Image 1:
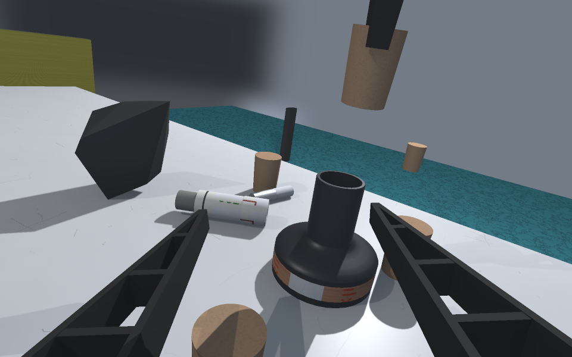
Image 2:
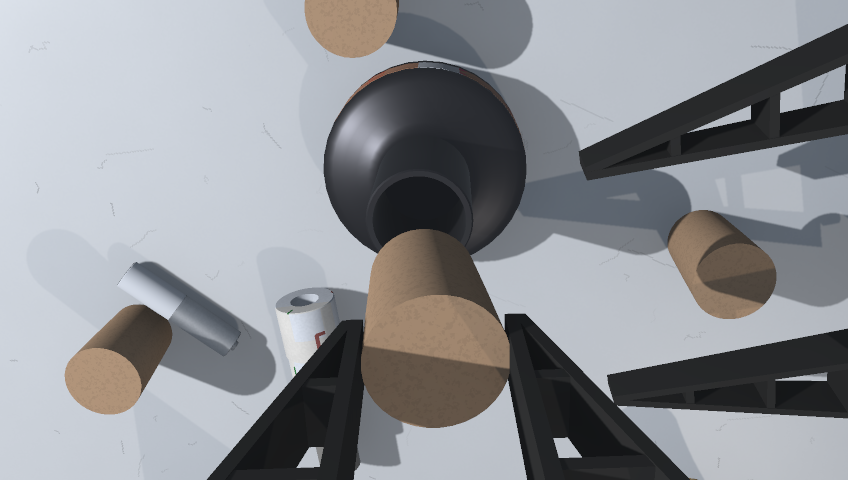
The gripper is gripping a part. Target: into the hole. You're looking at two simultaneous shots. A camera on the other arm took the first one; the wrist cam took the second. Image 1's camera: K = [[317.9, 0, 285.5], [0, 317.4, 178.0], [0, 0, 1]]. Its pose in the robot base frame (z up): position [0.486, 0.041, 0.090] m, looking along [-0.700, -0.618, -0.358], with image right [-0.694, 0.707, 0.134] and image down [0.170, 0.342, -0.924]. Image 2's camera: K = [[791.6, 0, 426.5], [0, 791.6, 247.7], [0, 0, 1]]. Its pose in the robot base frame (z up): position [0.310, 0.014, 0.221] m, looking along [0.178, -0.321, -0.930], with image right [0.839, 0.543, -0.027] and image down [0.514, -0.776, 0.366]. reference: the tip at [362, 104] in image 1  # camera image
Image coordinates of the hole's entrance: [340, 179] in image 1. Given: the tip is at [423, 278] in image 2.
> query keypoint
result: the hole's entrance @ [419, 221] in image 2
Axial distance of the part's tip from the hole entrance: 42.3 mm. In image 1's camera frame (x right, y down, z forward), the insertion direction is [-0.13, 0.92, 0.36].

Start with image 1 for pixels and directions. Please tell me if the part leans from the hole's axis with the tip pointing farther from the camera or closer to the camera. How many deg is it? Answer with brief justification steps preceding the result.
If it were straight, the part would be seen about 84° from end-on
It's seen about 79° from end-on
Its back end leans 84 - 79 = 5° closer to the camera, so its tip points farther from the camera
Final answer: 5 degrees farther
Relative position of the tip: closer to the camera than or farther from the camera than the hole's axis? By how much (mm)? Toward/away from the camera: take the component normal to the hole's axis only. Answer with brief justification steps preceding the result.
Image 1: tip at [362, 104], hole at [340, 179]
Image 2: tip at [423, 278], hole at [419, 221]
Let g be the gap along the axis, d the offset away from image 1's camera, and s the offset to the right in image 1
s ≈ 2.7 mm
In image 1 it looks 39.2 mm out along the axis: 0.94 g + 0.33 d = 39.2
In image 2 it looks 2.1 mm across the axis (right is positive): -1.0 d - 0.07 s = 2.1
Solving: g = 42.5 mm, d = -2.3 mm
Final answer: 2.3 mm closer
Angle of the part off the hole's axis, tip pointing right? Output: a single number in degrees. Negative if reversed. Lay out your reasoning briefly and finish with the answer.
Tip at [362, 104]
20 mm back along its center line: [372, 62]
If it were straight, that would be at [371, 62]
The difference has a component of 0.5 px right
At about 2.13 px/mm, that's 0.5 / 2.13 = 0.2 mm
Its back end leans asin(0.2 / 20) = 1° that way, so its tip points left
Final answer: -1
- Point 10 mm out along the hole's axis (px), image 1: [344, 162]
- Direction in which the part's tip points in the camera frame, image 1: [-0.12, 0.89, 0.44]
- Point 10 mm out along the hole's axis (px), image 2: [417, 235]
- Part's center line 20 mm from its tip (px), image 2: [430, 322]
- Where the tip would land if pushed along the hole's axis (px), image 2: [428, 211]
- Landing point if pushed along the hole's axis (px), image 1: [345, 181]
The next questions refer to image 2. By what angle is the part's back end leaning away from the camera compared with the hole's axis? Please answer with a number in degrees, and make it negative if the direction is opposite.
-1
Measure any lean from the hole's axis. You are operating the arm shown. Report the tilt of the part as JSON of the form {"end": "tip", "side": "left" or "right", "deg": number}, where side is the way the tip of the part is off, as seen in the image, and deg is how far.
{"end": "tip", "side": "left", "deg": 5}
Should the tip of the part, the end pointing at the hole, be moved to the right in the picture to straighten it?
Yes
